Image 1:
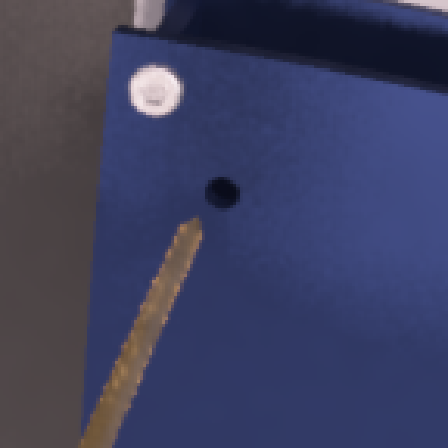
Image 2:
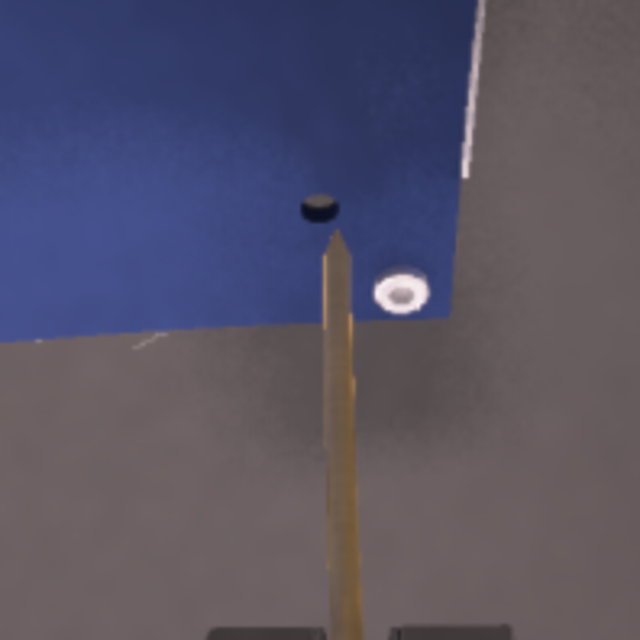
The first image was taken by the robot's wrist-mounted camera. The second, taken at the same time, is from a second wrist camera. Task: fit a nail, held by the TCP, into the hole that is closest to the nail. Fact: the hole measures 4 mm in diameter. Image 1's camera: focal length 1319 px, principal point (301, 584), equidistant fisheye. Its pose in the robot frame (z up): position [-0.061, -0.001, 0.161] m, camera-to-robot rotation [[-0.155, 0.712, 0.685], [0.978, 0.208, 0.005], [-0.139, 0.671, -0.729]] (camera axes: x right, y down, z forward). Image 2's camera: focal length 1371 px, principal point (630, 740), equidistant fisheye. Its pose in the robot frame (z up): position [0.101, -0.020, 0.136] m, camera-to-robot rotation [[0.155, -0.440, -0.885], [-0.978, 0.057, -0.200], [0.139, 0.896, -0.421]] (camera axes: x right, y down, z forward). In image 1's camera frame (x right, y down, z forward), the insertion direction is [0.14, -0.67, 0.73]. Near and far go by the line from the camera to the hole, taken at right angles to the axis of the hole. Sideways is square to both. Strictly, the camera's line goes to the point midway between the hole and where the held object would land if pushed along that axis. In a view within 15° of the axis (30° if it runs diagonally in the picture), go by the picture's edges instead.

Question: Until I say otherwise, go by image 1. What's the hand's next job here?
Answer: Move the nail 1.4 mm to the right and 1.5 mm nearer to the camera. Then slide it straight in.
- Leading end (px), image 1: (197, 217)
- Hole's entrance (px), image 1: (222, 193)
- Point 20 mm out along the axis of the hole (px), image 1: (183, 281)
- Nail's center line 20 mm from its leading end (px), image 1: (155, 310)
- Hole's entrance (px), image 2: (319, 209)
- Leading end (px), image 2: (336, 230)
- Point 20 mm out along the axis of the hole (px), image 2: (319, 354)
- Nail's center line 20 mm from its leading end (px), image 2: (338, 382)
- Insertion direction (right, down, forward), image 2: [-0.14, -0.90, 0.42]
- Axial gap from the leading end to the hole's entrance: 4.5 mm
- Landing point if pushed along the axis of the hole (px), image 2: (336, 200)
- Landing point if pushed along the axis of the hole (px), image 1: (205, 199)
